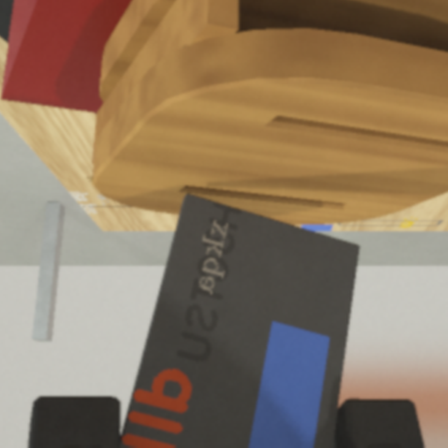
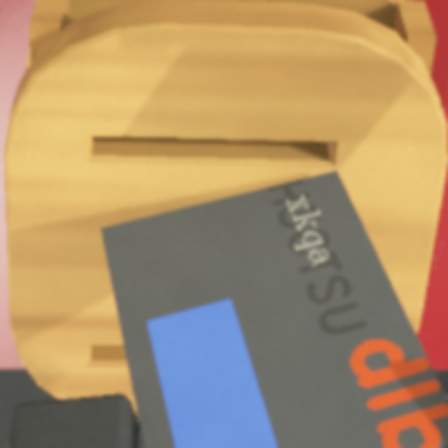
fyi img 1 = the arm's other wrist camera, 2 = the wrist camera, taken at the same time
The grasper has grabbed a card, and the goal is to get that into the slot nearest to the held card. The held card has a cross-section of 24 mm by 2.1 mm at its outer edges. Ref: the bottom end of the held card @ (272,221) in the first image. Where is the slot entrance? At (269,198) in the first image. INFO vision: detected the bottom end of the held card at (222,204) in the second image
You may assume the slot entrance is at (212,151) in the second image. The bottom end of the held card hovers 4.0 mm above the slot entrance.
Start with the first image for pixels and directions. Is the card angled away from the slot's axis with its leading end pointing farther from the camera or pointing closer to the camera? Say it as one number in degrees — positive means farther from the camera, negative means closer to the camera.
8

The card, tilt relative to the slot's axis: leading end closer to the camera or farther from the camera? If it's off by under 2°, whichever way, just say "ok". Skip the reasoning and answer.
Farther
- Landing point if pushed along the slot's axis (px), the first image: (272,191)
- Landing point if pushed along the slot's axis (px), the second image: (222,178)
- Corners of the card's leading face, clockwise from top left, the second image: (100,226), (336,168), (336,184), (102,242)

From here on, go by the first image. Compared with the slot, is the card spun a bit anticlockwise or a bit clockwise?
anticlockwise

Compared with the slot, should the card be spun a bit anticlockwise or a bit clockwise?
clockwise
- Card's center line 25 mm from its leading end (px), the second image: (293,415)

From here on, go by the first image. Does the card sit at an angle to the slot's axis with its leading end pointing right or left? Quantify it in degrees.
Right, 11°

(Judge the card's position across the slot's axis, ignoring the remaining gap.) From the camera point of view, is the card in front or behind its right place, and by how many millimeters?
In front, 3.6 mm

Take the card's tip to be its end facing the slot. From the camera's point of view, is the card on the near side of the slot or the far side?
The near side.
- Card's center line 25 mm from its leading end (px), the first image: (231,425)

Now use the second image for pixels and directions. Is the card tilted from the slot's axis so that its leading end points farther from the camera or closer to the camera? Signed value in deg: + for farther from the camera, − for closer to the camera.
-3

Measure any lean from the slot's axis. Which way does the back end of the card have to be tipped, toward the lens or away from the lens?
Toward the lens

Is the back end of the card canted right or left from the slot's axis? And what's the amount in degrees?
Right, 13°

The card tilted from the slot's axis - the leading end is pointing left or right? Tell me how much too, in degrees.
Left, 13°
